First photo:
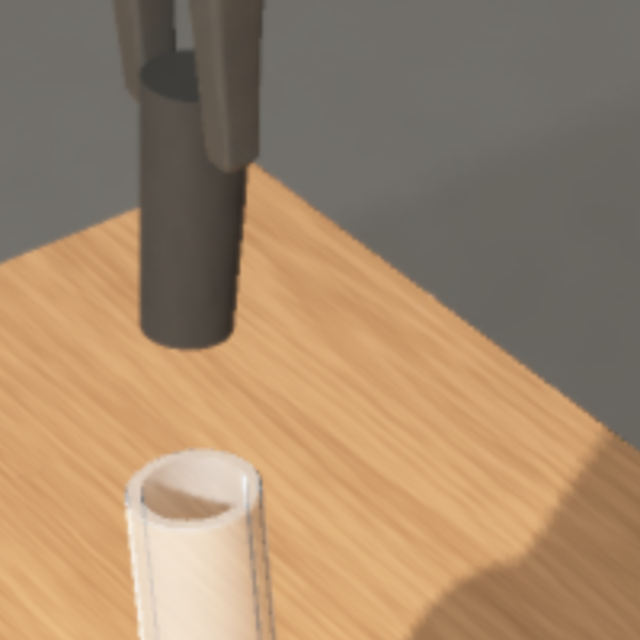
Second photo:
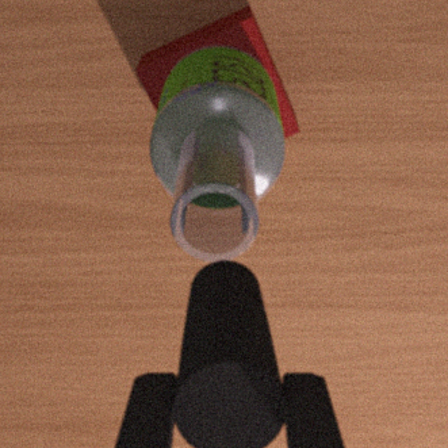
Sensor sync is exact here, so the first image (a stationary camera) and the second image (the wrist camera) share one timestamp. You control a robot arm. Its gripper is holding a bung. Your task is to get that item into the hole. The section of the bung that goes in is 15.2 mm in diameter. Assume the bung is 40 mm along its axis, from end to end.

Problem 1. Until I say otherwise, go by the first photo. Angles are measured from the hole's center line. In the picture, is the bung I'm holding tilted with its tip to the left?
Yes

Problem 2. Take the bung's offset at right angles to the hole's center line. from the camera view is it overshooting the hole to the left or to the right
to the right

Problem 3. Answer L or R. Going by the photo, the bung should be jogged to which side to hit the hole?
L

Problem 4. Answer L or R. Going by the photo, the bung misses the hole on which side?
R

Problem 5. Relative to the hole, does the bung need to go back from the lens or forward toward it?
Back from the lens, 2.2 mm.

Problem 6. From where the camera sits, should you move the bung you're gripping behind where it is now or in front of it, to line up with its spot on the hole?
Behind

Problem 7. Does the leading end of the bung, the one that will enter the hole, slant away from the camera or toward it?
toward
